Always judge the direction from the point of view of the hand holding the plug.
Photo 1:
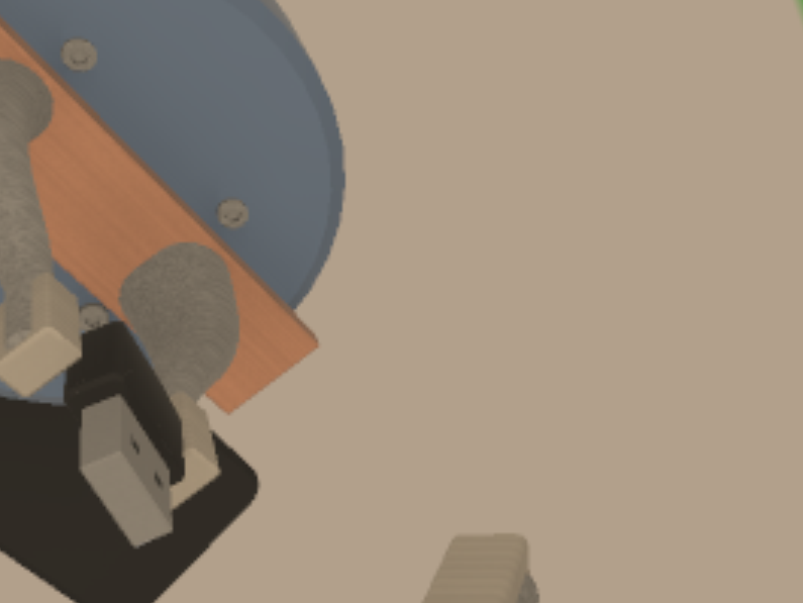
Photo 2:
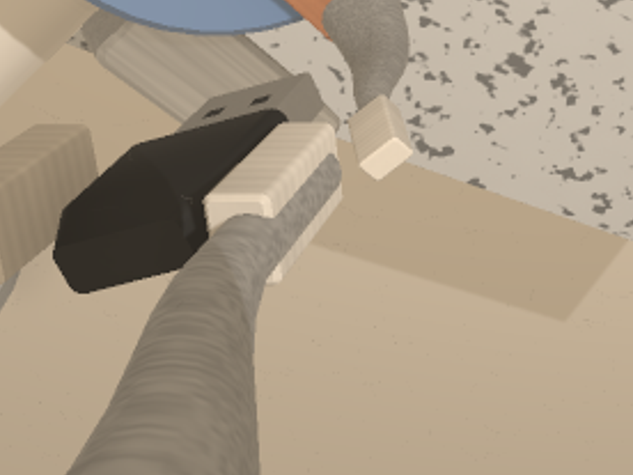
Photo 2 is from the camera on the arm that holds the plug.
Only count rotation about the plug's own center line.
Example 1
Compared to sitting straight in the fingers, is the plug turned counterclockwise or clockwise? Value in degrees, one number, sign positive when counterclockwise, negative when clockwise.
15
